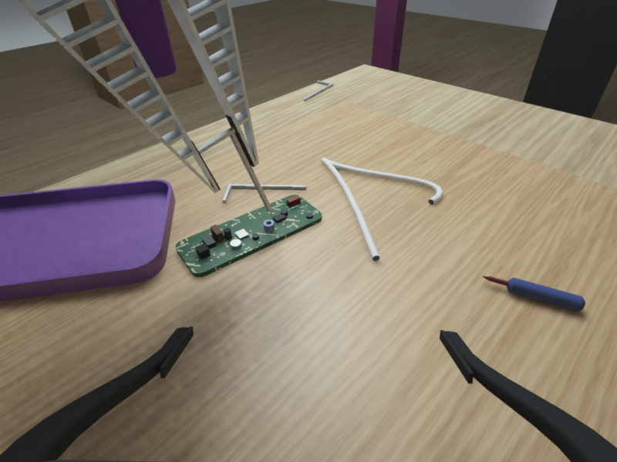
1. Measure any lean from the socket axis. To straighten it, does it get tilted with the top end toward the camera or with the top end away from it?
Top away

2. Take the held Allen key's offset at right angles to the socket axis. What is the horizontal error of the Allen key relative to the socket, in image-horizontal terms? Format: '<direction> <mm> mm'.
right 1.9 mm

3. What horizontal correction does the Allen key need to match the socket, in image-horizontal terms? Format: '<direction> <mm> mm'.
left 1.9 mm

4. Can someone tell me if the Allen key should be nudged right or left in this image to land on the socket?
It should be nudged left.

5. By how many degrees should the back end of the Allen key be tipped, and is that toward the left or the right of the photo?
16°, toward the right.

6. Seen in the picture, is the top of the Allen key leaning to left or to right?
left

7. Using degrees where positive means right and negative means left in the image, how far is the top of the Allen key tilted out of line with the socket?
-16°
